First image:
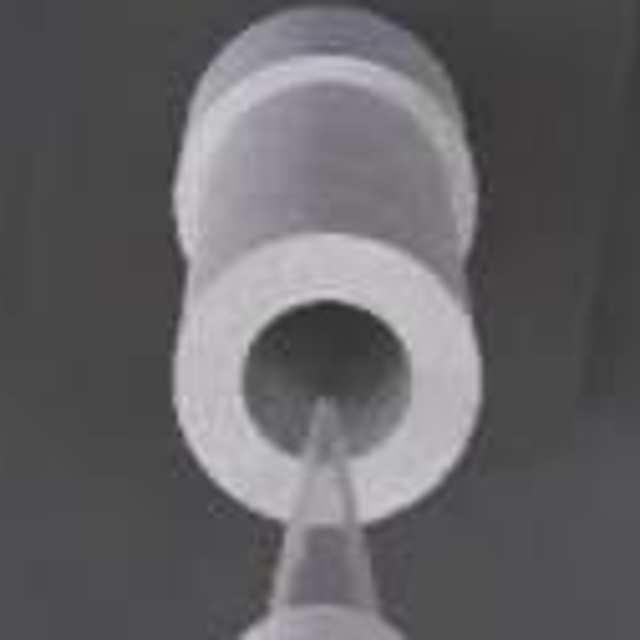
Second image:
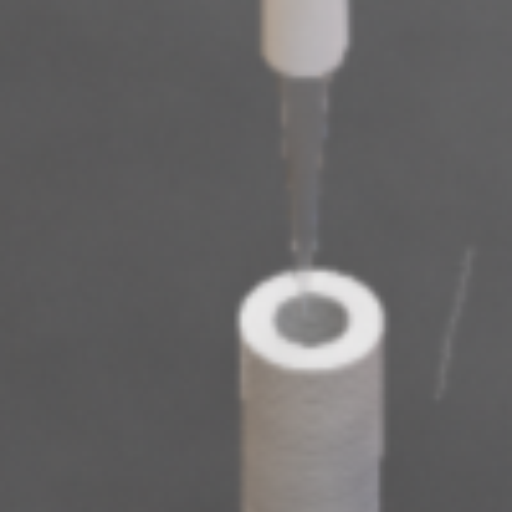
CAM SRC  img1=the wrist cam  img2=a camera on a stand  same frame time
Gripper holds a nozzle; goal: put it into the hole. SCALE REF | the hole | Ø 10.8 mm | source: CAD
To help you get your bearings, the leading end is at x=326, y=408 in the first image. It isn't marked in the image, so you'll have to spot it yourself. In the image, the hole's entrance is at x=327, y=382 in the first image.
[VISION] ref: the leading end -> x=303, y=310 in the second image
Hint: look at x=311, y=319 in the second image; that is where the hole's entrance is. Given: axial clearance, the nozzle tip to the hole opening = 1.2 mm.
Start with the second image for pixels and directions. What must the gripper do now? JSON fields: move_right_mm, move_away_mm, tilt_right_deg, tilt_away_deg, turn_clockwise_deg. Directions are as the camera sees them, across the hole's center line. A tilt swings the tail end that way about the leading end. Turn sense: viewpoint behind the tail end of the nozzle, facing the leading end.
{"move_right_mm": 1.2, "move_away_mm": -0.7, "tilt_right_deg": 0, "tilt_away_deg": 0, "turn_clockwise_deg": 0}
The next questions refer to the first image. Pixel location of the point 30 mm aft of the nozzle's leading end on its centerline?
x=324, y=583
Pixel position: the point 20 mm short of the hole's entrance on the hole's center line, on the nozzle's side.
x=328, y=489
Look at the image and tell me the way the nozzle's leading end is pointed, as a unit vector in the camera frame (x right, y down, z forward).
[0.00, -0.30, 0.95]
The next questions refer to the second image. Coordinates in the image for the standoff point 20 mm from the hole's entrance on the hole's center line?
x=312, y=211
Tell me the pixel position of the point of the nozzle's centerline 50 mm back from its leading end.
x=304, y=27
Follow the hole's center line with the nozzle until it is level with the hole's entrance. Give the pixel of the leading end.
x=303, y=316
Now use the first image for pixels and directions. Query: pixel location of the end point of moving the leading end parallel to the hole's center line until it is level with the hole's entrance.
x=326, y=403
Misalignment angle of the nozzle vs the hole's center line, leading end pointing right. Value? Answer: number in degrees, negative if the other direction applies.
0
